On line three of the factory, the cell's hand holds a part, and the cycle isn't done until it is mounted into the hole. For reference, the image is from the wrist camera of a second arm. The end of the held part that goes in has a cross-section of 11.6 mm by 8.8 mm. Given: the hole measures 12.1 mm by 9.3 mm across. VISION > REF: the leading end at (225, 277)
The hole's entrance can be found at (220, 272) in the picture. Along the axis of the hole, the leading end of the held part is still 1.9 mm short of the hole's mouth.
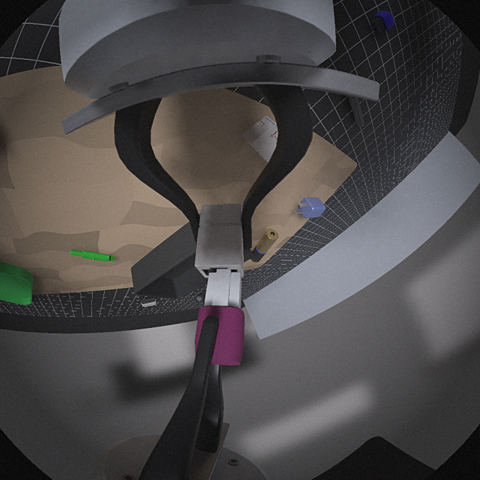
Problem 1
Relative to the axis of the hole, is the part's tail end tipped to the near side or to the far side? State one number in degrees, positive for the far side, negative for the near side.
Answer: -19
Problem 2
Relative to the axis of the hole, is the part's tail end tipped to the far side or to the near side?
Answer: Near side
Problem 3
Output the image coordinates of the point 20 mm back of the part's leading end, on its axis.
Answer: (221, 326)
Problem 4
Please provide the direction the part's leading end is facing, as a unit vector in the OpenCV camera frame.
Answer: [0.04, -0.70, 0.72]
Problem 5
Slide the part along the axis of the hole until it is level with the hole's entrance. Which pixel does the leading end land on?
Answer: (226, 272)
